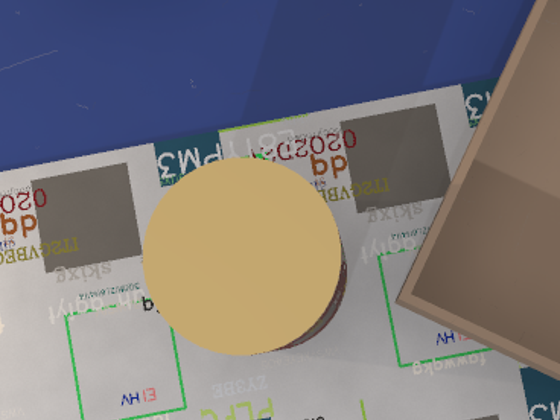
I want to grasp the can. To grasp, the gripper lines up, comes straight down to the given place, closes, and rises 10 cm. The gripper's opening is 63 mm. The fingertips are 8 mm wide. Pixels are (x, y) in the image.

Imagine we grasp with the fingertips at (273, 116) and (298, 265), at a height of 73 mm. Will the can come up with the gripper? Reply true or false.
false
